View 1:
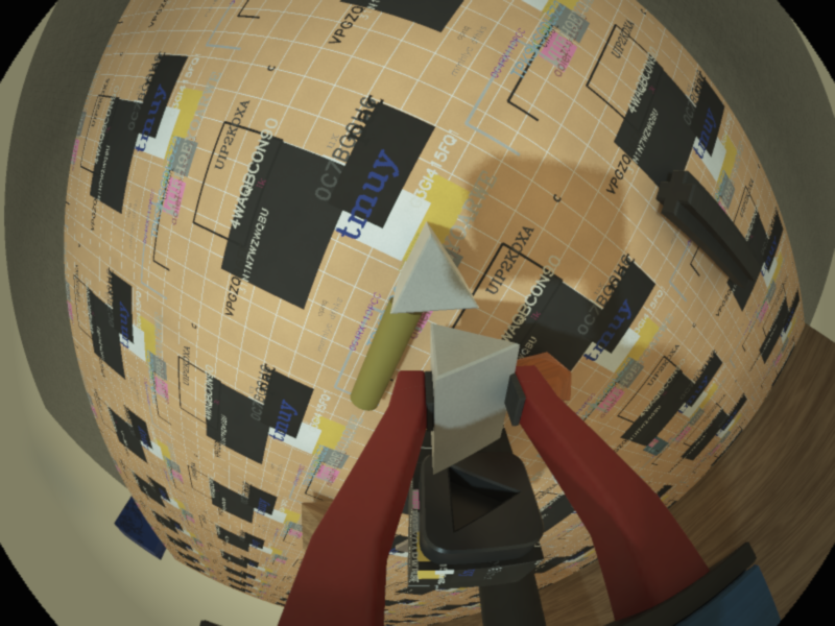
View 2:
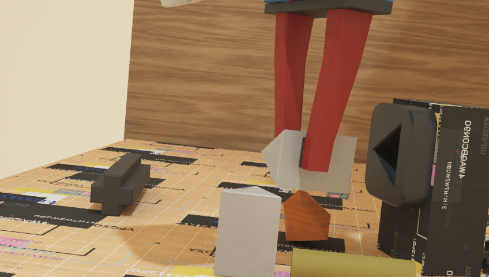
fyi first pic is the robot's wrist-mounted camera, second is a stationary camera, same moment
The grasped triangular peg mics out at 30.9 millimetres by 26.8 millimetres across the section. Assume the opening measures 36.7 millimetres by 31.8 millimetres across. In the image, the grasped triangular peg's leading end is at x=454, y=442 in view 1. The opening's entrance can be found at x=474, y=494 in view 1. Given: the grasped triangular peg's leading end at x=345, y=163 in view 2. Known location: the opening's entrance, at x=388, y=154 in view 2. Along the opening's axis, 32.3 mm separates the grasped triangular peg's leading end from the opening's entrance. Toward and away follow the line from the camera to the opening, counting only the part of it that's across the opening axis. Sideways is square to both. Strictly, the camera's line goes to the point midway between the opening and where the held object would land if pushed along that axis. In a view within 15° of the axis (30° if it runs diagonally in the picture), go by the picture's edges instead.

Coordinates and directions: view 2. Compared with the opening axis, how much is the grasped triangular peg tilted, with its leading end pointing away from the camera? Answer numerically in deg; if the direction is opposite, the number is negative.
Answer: +6

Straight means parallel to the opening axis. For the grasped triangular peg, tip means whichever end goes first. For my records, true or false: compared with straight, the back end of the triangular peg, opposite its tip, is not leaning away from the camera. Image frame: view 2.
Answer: True

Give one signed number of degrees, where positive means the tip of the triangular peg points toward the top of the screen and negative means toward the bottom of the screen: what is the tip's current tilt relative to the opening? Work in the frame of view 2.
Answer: -2

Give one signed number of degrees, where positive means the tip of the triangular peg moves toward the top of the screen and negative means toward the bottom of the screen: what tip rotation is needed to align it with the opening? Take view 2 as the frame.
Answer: 2

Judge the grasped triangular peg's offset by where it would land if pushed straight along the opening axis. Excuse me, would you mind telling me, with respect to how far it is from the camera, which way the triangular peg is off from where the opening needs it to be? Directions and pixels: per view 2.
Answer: Too near the camera

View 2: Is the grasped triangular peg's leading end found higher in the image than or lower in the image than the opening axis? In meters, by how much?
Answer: 0.006 m lower

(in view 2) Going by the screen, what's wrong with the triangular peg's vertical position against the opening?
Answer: It's low
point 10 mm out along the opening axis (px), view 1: x=479, y=482
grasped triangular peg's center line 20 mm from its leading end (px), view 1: x=458, y=405
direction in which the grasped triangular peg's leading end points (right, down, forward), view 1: [0.02, 0.90, 0.43]
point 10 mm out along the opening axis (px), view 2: x=372, y=153
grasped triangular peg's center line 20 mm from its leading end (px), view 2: x=313, y=159
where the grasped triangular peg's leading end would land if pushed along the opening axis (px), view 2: x=398, y=166
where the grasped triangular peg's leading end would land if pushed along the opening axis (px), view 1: x=443, y=487
